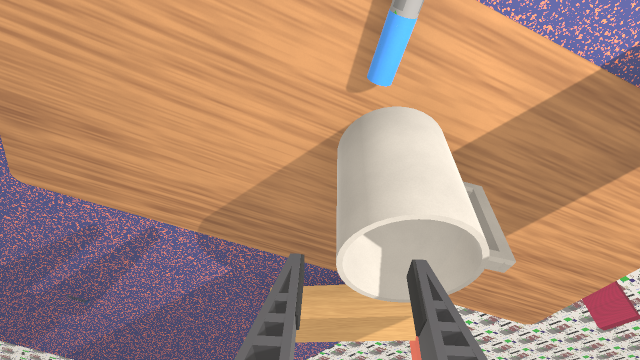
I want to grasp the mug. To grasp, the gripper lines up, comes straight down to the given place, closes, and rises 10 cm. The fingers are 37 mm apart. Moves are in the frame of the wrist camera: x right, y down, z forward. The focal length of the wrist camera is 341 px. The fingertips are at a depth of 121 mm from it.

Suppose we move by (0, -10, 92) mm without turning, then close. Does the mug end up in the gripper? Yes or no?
Yes
